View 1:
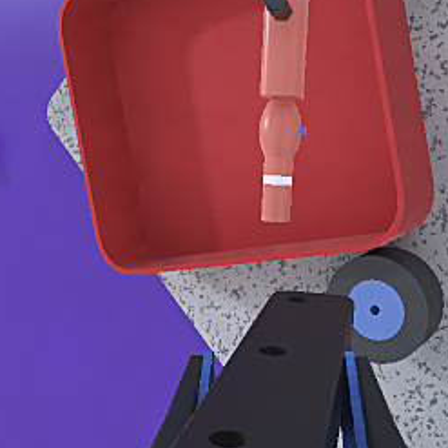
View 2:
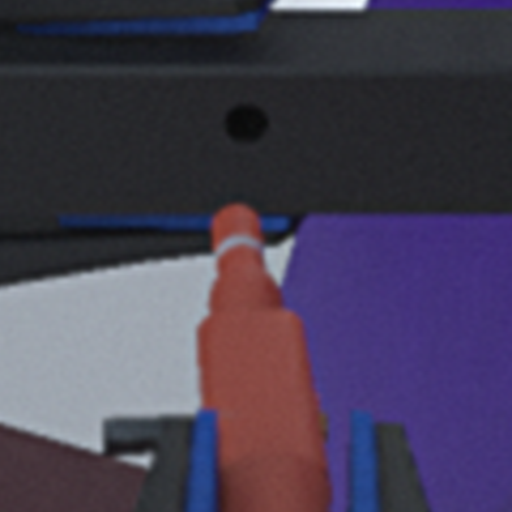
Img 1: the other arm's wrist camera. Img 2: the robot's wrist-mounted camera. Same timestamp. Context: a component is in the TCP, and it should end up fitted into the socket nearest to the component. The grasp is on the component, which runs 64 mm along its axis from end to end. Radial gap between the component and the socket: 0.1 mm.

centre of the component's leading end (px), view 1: [275, 220]
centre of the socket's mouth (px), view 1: [272, 350]
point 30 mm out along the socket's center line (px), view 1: [281, 170]
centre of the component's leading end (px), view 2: [235, 225]
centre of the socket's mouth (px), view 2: [246, 123]
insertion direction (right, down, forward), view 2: [-0.02, -0.45, 0.89]
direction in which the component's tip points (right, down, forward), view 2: [-0.09, -0.44, 0.89]
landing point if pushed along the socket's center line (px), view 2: [236, 119]
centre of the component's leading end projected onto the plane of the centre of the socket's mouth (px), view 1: [268, 352]
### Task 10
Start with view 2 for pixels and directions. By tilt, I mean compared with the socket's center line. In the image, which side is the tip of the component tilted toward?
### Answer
Left
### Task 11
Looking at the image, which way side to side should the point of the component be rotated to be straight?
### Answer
Right
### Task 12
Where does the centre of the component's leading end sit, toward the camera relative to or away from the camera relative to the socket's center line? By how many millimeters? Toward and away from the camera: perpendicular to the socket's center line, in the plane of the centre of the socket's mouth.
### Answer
toward, 0.5 mm
